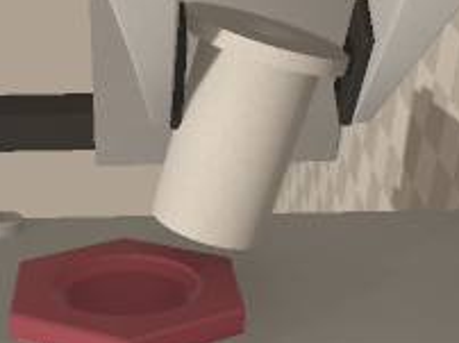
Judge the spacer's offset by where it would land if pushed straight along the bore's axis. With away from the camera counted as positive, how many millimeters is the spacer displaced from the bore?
11.2 mm
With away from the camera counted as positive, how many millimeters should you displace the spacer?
-11.2 mm
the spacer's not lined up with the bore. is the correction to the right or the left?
to the left
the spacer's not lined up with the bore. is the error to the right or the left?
to the right
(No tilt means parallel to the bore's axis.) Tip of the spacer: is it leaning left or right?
Left.
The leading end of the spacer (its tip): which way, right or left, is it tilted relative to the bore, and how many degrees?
Left, 15°
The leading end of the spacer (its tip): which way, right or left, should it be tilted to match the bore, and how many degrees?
Right, 15°
